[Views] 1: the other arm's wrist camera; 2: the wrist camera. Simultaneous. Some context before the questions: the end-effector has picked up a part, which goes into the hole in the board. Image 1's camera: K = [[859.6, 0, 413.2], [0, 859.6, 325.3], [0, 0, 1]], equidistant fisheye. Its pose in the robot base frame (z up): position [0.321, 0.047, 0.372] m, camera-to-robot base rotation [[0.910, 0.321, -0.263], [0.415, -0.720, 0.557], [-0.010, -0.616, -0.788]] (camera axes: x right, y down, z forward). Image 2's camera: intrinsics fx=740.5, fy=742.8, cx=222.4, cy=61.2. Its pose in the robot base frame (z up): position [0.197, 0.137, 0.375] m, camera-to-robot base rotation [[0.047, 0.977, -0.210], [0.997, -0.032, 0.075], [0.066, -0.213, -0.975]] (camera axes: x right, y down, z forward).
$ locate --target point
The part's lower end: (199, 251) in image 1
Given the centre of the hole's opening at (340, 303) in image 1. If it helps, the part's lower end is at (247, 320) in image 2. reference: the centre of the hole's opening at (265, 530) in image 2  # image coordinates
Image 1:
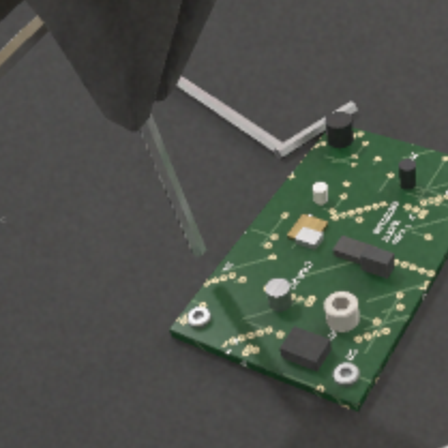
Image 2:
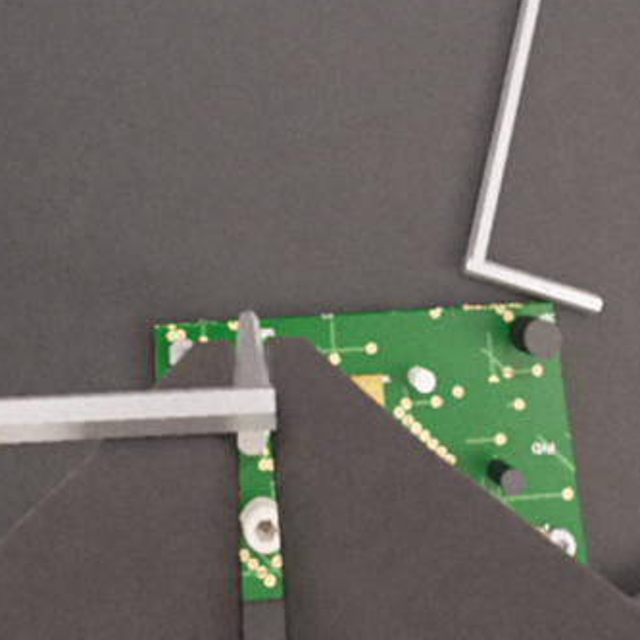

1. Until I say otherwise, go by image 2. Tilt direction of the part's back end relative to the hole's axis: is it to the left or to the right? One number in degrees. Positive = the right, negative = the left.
-5.4

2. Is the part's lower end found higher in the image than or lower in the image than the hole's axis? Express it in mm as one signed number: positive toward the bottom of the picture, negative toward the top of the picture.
-37.3

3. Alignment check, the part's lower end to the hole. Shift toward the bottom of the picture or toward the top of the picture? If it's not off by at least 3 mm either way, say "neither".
Down

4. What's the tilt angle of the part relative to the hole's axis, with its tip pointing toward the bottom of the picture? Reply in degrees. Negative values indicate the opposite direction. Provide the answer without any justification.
+1.5

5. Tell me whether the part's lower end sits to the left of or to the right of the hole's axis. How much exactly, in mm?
Left, 3.3 mm

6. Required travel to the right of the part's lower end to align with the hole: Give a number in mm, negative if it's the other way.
+3.3

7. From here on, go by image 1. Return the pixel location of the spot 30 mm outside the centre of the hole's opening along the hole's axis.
(329, 207)

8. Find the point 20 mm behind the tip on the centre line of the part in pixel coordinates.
(175, 194)

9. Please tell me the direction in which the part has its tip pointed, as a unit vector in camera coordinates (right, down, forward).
[0.08, 0.56, 0.83]

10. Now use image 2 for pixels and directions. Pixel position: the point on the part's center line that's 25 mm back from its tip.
(248, 336)

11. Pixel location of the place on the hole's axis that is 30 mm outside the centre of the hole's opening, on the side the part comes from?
(290, 614)

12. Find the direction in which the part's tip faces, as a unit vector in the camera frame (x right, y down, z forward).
[0.03, 0.24, 0.97]

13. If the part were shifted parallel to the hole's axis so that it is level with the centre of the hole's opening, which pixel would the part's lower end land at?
(246, 318)

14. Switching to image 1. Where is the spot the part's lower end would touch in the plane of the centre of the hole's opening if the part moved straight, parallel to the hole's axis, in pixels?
(201, 259)
